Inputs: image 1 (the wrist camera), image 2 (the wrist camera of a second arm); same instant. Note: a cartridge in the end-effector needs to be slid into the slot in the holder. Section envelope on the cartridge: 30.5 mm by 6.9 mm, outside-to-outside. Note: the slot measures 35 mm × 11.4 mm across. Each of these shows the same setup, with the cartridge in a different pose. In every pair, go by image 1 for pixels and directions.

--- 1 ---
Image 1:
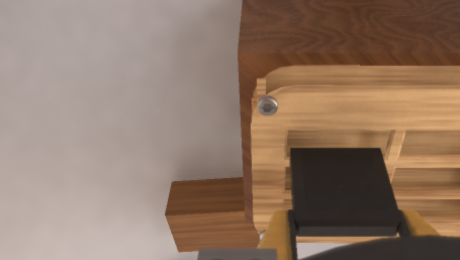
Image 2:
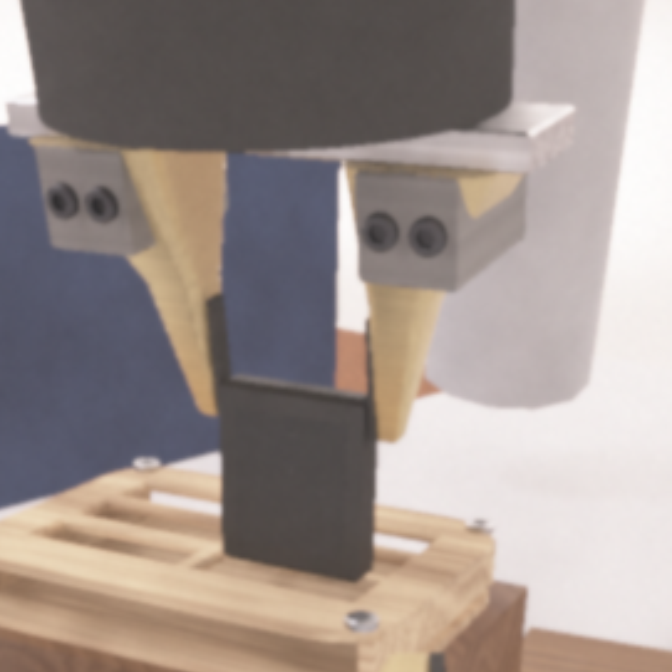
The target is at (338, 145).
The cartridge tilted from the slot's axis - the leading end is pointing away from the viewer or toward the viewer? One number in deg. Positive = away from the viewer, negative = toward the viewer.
0

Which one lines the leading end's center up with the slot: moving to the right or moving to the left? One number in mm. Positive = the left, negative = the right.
-1.9

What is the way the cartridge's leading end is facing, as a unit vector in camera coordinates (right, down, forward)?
[0.00, -0.73, 0.68]

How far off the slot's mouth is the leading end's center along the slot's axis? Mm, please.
0.8 mm

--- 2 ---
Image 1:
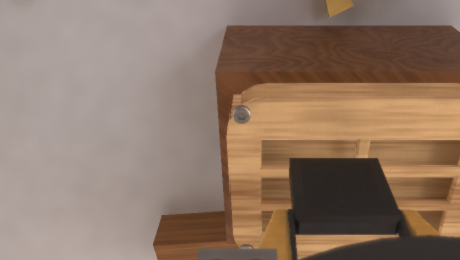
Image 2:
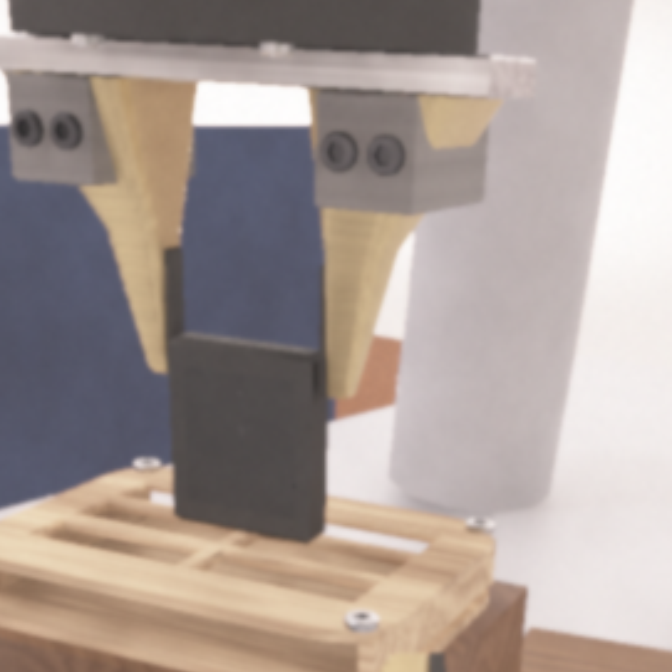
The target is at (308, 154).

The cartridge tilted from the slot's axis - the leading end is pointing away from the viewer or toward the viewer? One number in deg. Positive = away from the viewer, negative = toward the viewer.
0

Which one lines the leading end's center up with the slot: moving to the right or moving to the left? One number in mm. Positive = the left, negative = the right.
7.6

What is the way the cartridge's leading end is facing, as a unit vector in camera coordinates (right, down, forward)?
[0.00, -0.61, 0.79]

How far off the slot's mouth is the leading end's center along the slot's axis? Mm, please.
8.3 mm

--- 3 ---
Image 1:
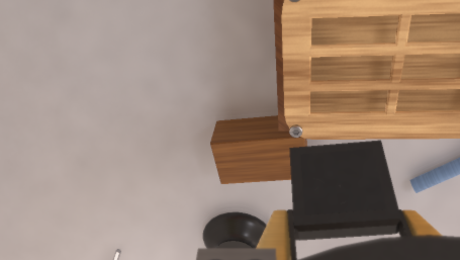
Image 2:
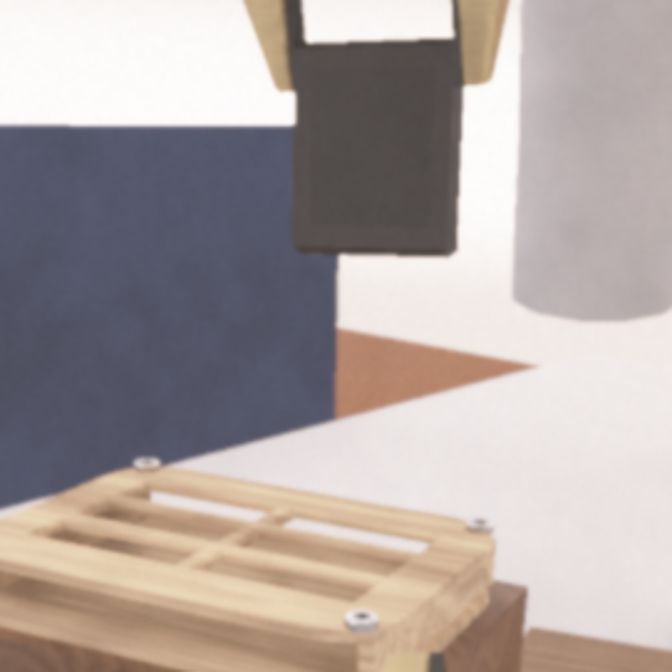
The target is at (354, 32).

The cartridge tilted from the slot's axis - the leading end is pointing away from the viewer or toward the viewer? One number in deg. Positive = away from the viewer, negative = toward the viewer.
-8

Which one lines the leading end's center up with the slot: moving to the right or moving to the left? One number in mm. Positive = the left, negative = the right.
-12.3

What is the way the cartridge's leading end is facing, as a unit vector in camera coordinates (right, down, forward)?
[0.00, -0.78, 0.63]

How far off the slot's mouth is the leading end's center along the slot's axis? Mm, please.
59.8 mm

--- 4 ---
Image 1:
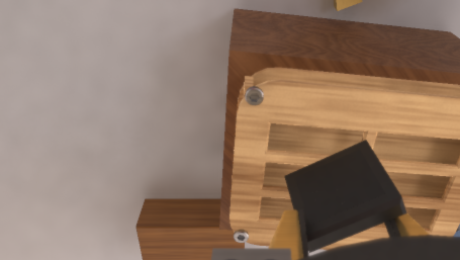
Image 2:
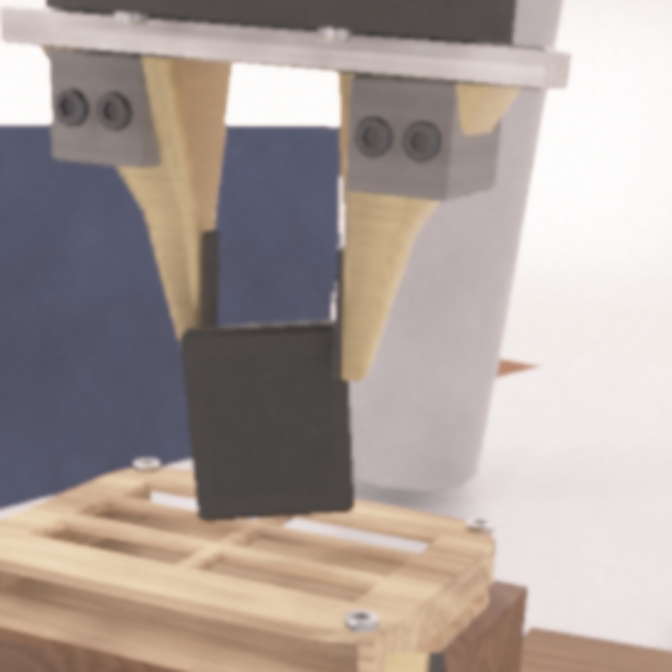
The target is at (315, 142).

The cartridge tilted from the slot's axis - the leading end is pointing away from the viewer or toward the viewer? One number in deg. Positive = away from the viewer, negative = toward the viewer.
-2

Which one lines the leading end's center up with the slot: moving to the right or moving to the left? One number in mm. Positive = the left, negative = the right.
1.9

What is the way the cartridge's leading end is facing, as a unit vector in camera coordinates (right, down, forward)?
[-0.12, -0.62, 0.78]

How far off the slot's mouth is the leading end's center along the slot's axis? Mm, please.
11.4 mm

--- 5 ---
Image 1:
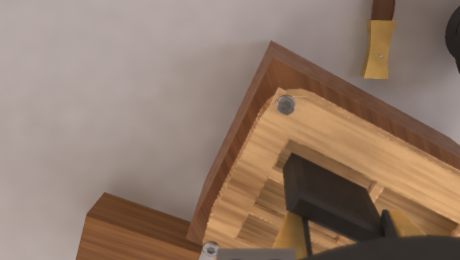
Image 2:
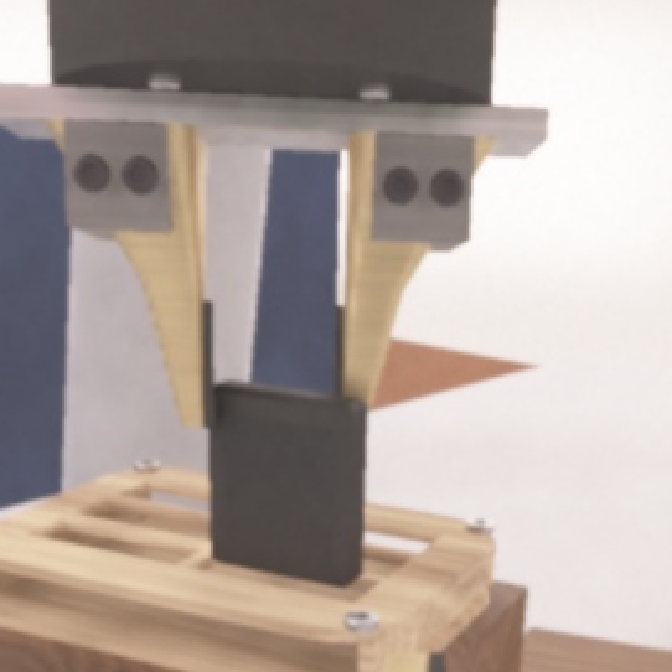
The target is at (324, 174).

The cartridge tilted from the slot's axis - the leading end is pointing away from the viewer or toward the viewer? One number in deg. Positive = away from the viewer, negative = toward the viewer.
0

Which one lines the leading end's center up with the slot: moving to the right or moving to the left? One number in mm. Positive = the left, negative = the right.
-0.5

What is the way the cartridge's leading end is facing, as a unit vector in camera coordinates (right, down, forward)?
[0.00, -0.46, 0.89]

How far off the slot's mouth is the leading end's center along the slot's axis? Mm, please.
0.2 mm
